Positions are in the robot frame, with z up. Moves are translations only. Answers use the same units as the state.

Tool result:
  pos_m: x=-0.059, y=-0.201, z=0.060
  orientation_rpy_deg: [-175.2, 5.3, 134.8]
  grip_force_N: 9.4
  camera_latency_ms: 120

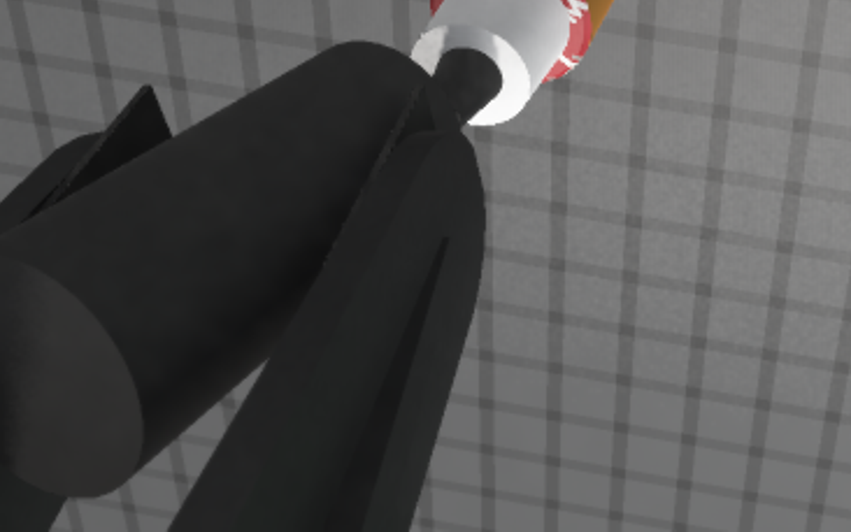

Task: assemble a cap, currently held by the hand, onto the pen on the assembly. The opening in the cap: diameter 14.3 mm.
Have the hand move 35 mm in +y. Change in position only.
x=0.000, y=0.035, z=0.000

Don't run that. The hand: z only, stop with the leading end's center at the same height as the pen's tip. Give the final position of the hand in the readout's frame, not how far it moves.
x=-0.059, y=-0.201, z=0.056
